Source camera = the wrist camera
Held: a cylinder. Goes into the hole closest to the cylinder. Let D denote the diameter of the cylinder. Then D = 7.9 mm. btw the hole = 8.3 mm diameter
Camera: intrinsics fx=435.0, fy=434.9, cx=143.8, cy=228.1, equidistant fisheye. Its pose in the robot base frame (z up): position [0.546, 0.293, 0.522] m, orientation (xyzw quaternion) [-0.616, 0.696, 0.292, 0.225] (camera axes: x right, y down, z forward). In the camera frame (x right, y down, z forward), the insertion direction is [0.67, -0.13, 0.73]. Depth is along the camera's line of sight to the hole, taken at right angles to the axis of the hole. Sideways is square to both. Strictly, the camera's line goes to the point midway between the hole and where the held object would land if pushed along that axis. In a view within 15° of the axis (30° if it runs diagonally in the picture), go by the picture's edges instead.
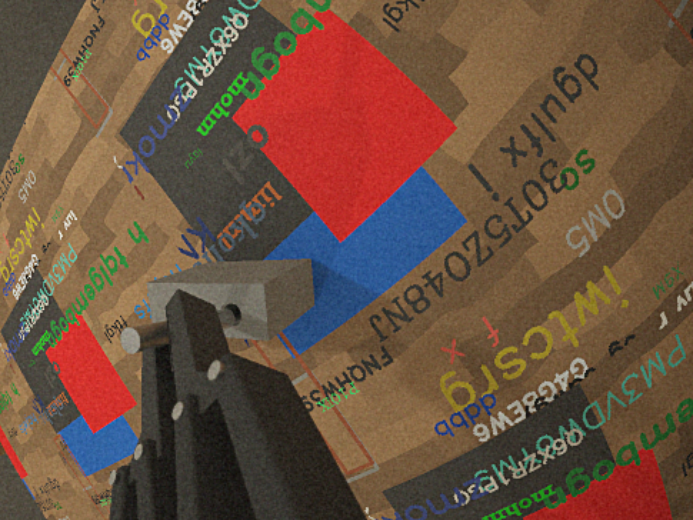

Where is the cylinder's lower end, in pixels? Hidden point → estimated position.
[226, 318]
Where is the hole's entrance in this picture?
[230, 314]
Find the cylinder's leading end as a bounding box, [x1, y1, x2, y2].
[217, 308, 234, 328]
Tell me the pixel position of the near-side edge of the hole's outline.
[238, 310]
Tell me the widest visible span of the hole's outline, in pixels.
20 px
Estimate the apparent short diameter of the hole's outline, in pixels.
16 px
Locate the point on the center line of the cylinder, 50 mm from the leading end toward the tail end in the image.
[144, 337]
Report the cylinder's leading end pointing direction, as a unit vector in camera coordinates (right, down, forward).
[0.65, 0.05, 0.76]
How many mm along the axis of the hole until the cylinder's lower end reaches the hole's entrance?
3.4 mm
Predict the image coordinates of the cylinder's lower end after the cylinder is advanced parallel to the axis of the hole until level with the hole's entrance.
[230, 316]
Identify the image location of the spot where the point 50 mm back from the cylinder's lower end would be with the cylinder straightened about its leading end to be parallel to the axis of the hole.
[141, 363]
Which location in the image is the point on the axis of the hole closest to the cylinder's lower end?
[226, 316]
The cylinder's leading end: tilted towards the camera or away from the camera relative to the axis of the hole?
Away
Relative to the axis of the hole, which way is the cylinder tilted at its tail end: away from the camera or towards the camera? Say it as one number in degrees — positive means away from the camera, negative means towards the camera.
-7
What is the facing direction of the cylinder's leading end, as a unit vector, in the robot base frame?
[-0.17, 0.05, -0.98]
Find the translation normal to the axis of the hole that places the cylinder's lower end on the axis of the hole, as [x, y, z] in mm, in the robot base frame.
[0.9, -0.3, 0.0]
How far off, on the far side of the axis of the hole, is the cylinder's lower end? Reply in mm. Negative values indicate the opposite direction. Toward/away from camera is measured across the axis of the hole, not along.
+0.6
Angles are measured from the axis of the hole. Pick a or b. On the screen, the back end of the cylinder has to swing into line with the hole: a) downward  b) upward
a
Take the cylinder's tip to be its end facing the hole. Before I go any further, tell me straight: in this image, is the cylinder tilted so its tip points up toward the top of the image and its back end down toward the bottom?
No
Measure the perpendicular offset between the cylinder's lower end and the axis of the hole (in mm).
0.9 mm
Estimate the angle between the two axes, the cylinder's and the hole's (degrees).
10°
